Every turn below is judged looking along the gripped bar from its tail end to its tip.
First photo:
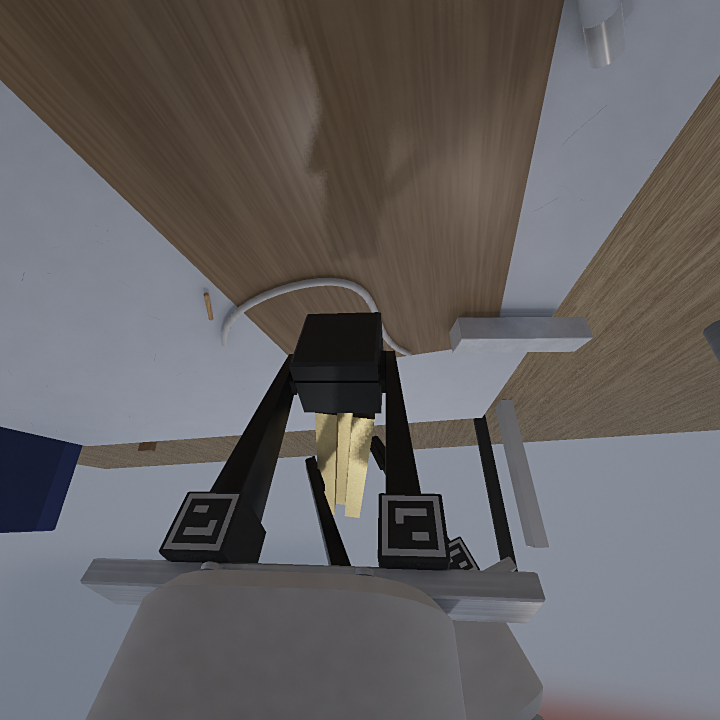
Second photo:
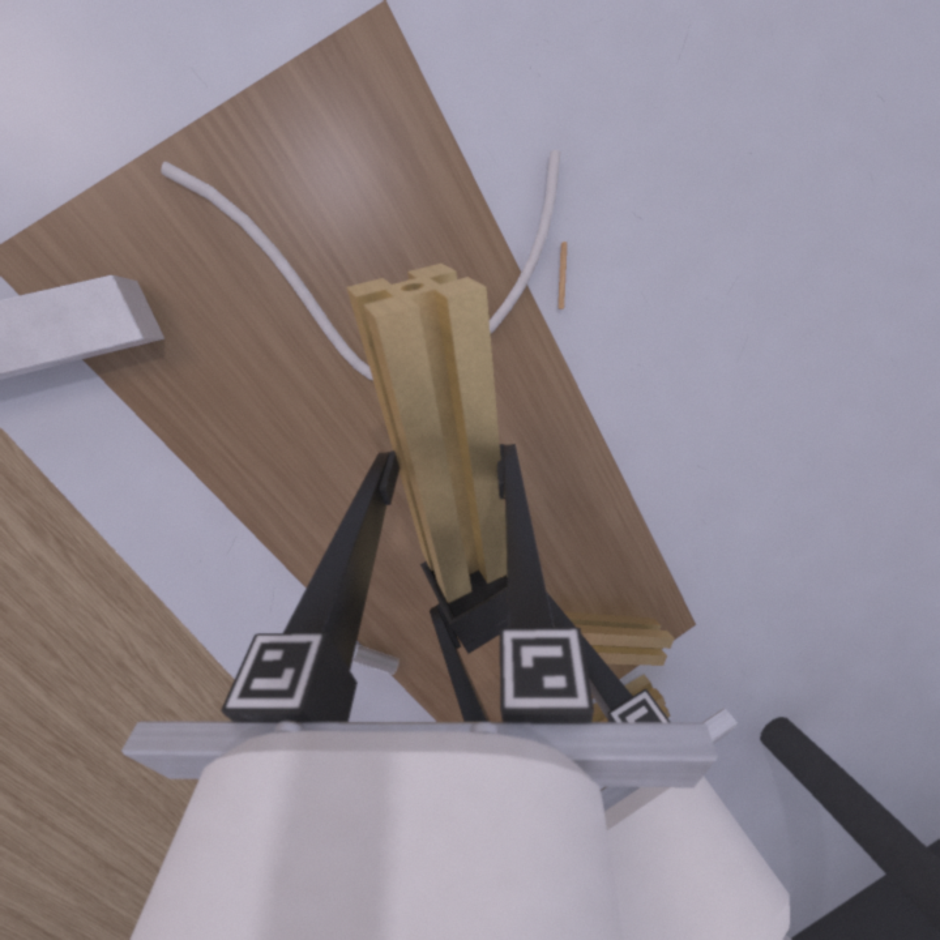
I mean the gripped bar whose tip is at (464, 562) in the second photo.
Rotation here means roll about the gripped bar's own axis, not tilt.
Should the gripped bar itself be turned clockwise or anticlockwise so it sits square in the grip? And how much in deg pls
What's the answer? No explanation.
Clockwise, 28.4 deg

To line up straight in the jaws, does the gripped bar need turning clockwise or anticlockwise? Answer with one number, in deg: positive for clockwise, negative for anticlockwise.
+28.4

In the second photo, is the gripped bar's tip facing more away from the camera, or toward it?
Away
